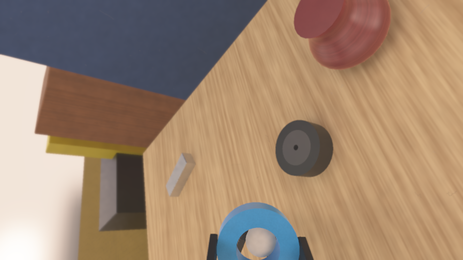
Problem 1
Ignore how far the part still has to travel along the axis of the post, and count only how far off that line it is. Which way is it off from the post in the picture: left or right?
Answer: Left
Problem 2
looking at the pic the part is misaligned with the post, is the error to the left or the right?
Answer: to the left
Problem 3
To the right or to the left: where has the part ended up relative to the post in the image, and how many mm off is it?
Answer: To the left, 2 mm
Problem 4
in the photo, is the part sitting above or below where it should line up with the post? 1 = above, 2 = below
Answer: 1
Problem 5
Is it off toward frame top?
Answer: Yes
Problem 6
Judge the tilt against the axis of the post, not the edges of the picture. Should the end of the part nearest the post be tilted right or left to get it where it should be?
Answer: right
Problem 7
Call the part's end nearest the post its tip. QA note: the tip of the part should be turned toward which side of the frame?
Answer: Right
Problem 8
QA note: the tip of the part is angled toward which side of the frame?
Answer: Left
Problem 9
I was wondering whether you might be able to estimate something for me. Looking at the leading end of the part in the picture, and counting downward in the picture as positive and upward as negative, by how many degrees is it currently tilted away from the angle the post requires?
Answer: -15°
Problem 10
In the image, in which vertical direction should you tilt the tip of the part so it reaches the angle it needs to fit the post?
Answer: Down
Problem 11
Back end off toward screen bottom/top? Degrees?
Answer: Toward screen bottom, 15°
